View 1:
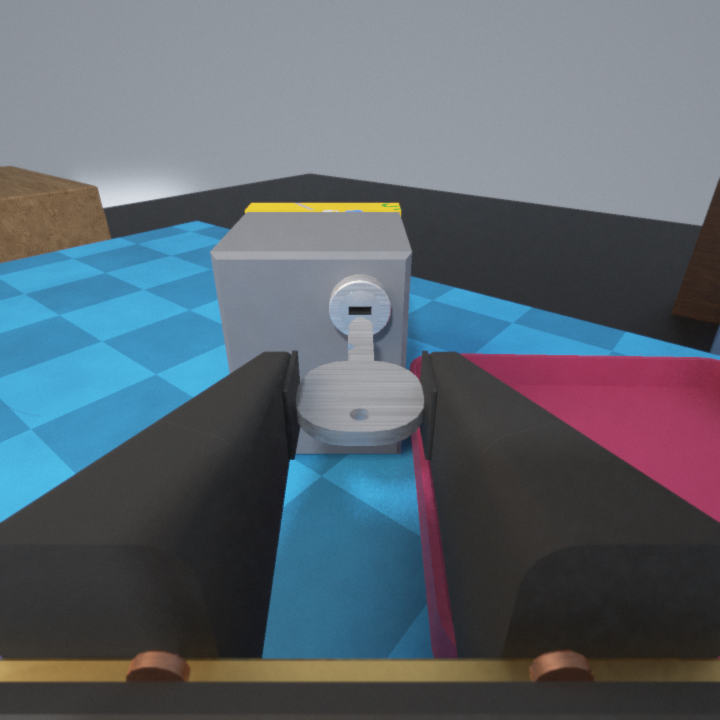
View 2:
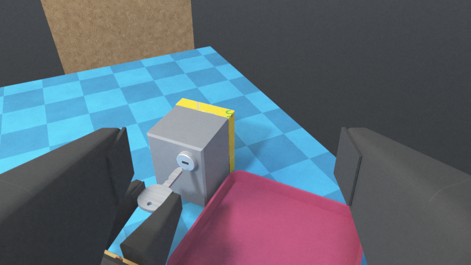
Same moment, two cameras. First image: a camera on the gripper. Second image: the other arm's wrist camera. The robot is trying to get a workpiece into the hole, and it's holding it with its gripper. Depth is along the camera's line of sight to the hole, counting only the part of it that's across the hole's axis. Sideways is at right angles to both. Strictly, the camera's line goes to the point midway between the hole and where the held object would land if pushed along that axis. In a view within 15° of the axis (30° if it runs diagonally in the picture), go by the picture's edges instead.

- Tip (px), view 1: (360, 321)
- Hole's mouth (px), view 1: (360, 310)
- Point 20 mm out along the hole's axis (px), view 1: (360, 341)
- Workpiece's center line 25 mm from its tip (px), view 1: (360, 366)
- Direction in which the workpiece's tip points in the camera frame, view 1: [0.00, -0.50, 0.87]
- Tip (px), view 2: (180, 168)
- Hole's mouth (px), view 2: (185, 162)
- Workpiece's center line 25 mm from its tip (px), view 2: (165, 187)
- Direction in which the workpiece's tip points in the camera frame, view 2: [0.41, -0.55, 0.73]
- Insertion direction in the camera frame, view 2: [0.41, -0.55, 0.73]
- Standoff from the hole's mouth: 7.7 mm
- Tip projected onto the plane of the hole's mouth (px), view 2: (185, 162)
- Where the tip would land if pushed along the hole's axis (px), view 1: (360, 310)
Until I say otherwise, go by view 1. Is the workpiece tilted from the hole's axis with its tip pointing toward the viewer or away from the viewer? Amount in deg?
0°
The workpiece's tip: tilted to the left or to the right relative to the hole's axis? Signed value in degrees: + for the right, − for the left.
0
